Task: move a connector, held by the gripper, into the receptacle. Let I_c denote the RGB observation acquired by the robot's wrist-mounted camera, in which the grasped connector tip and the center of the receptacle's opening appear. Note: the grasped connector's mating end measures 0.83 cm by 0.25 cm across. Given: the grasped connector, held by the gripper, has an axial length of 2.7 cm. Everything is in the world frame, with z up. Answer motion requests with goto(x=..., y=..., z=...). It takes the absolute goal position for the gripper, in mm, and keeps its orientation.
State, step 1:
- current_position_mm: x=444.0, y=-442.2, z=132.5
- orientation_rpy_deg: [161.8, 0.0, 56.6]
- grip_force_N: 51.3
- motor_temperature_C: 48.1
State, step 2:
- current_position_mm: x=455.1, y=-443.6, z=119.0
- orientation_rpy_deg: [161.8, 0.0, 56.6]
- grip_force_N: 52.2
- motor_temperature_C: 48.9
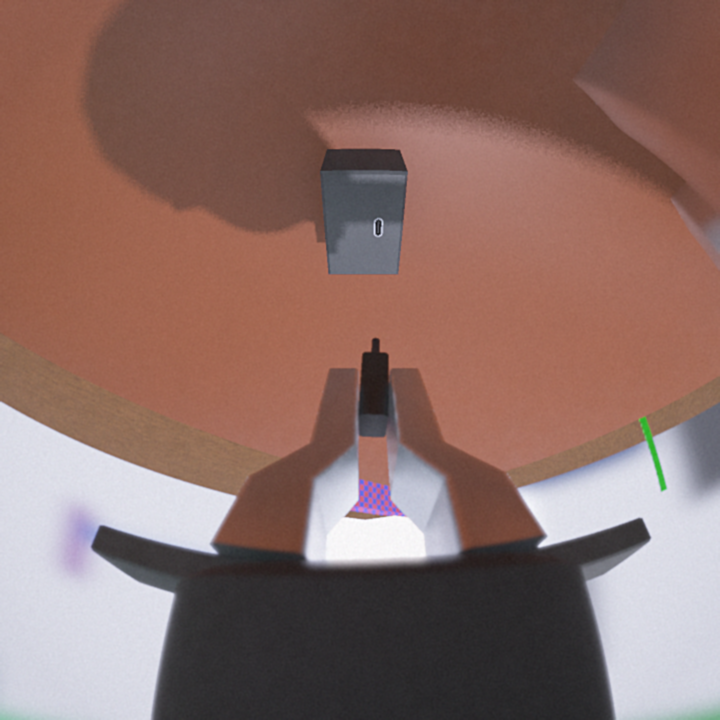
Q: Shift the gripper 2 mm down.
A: goto(x=455.1, y=-443.6, z=117.0)

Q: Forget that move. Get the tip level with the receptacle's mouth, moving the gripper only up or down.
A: goto(x=455.1, y=-443.6, z=52.9)

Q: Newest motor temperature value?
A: 48.9 C
